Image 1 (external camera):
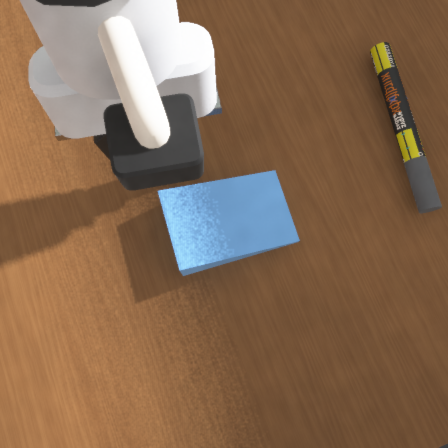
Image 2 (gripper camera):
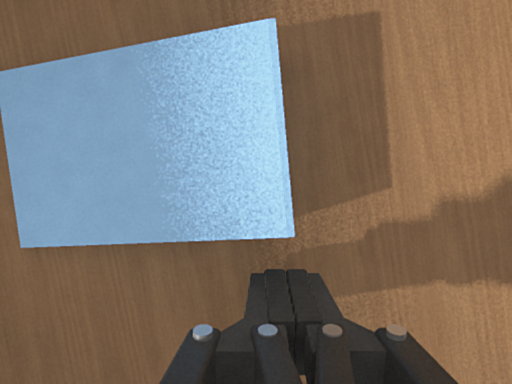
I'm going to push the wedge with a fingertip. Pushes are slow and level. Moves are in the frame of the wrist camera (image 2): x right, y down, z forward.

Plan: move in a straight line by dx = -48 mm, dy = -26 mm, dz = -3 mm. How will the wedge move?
It slides, and turns clockwise by about 15° (seen from above).

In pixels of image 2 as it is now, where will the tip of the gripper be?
[135, 214]
